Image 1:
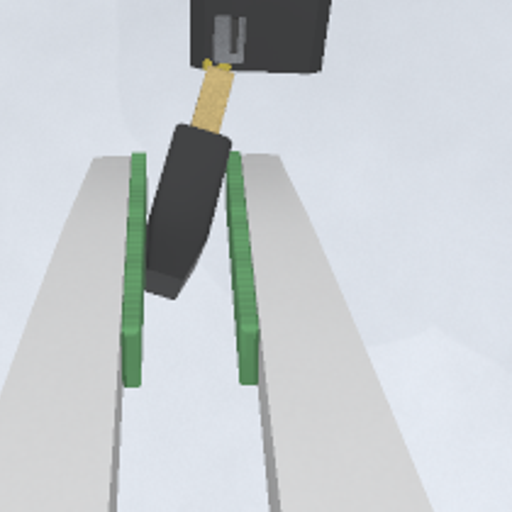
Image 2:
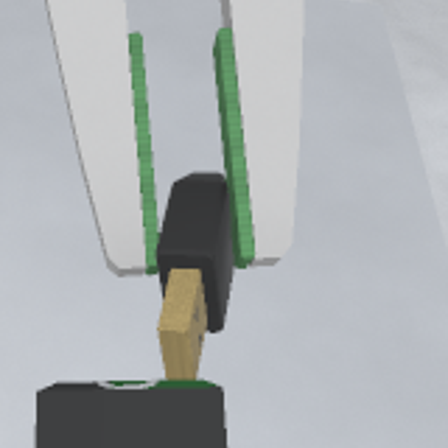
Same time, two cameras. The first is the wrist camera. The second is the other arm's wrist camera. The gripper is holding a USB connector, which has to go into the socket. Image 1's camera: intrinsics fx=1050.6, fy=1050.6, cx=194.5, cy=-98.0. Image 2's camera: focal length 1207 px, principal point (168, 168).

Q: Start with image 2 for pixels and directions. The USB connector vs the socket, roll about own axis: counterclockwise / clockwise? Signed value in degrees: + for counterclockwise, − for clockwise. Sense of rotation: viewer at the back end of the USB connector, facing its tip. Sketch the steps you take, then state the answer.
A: Across its tip, its midline runs from (161, 355) to (192, 357)
Matched to the socket, that would run from (161, 354) to (192, 359)
So it's rolled about 9° clockwise
Final answer: -9

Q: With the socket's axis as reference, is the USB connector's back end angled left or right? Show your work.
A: Tip at (176, 356)
30 mm back along its center line: (206, 211)
If it were straight, that would be at (168, 189)
The difference has a component of 37.9 px right
At about 6.22 px/mm, that's 37.9 / 6.22 = 6.1 mm
Its back end leans asin(6.1 / 30) = 12° that way, so its tip points left
Final answer: right

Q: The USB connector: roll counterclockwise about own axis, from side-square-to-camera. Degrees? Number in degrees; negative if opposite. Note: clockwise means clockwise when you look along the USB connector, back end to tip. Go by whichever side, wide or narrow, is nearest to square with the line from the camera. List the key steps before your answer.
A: Across its tip, its midline runs from (161, 355) to (192, 357)
Square to the camera, that would run from (161, 353) to (191, 360)
So it's rolled about 14° clockwise
Final answer: -14

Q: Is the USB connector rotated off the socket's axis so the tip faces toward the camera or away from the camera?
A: toward
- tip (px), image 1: (216, 84)
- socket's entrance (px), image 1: (229, 40)
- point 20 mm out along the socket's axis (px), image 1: (226, 139)
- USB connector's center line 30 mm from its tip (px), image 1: (167, 262)
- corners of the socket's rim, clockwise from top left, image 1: (214, 15), (245, 16), (243, 63), (213, 62)
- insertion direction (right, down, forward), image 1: [0.04, -0.69, 0.72]
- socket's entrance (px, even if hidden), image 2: (166, 429)
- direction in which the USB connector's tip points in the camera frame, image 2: [-0.17, 0.67, -0.72]
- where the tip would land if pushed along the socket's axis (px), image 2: (180, 424)
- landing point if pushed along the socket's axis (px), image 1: (218, 33)

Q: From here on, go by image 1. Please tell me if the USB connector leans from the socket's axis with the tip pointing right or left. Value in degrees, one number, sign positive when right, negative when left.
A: 12

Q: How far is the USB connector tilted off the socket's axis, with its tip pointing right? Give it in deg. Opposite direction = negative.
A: 12
